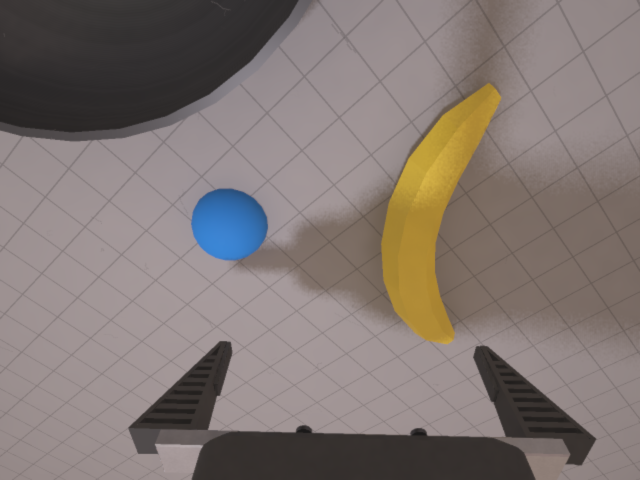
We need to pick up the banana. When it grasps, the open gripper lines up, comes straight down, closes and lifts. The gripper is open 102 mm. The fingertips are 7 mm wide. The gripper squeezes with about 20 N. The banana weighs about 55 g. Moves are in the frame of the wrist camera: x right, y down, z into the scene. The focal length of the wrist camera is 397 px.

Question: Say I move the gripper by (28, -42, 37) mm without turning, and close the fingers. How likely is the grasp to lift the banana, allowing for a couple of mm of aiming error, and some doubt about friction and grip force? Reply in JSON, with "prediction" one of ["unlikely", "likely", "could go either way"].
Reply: {"prediction": "could go either way"}

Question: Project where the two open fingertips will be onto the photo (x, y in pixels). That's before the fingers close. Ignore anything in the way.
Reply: (301, 247) and (501, 249)
